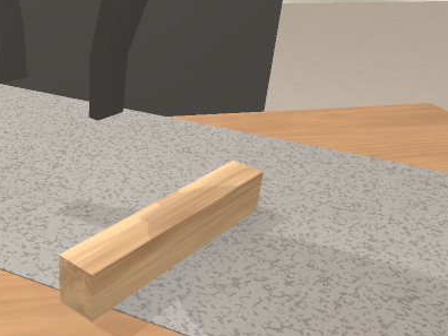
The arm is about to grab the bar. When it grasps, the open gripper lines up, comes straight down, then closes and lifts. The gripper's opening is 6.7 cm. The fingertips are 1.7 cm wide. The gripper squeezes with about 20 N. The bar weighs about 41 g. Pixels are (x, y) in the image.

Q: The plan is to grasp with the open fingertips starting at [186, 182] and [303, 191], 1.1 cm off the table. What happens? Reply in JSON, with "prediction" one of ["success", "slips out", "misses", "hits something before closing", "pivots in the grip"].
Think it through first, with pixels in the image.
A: Way in: clear.
The fingers overlap it by 1.3 cm from their tips.
They meet a corner or a slope.
That's too steep for friction to hold.
Answer: {"prediction": "slips out"}
